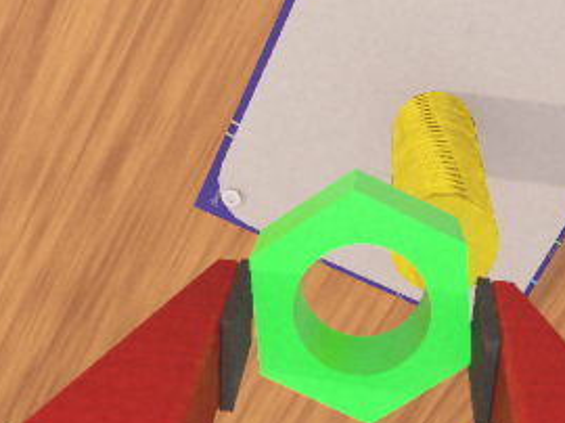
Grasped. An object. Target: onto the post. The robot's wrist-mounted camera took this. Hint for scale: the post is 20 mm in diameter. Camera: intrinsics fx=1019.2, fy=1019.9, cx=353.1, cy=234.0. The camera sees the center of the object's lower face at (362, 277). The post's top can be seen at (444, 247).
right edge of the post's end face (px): (495, 247)
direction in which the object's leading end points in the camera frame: [0.02, -0.25, 0.97]
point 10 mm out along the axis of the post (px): (446, 271)
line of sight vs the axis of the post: 25 degrees
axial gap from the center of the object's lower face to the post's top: 14.7 mm
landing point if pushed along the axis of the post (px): (365, 241)
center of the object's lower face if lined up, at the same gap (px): (447, 284)

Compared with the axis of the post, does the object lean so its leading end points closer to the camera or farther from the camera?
farther

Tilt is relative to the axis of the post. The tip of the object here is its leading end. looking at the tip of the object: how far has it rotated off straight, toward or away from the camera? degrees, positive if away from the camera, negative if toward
+9°

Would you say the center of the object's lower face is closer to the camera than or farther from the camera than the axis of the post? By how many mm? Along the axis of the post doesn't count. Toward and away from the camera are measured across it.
1.3 mm closer

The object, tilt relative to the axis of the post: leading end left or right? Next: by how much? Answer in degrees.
2 degrees left
